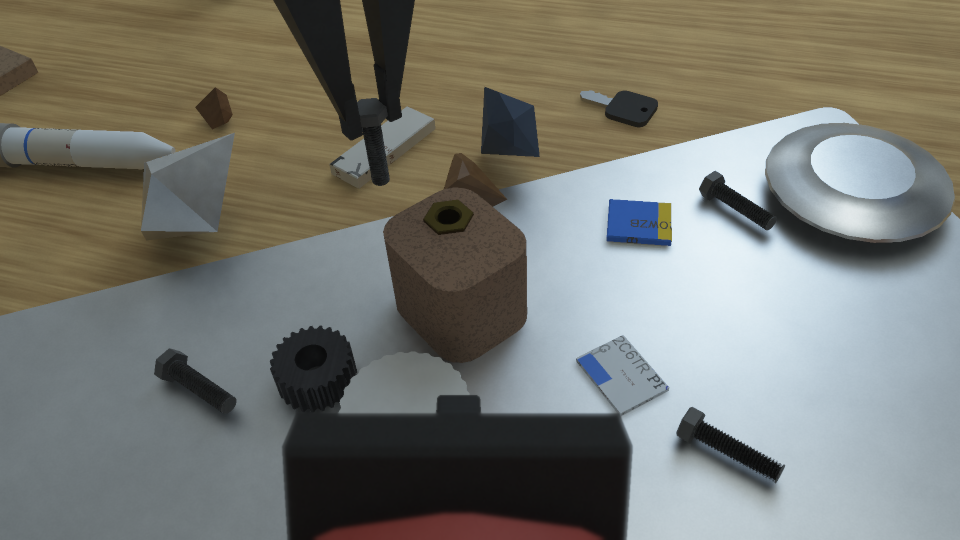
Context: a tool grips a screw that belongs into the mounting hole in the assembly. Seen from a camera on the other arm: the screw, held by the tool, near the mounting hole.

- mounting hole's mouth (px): (448, 215)
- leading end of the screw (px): (381, 180)
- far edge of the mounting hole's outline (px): (446, 207)
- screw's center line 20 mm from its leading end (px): (374, 144)
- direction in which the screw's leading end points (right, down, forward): [0.05, 0.69, 0.73]
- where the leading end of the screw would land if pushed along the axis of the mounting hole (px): (381, 182)
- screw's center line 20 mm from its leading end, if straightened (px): (374, 144)
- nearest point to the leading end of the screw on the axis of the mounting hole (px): (448, 213)

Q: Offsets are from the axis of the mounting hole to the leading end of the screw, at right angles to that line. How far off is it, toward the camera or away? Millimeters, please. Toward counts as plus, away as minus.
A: -26.3 mm

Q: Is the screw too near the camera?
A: No
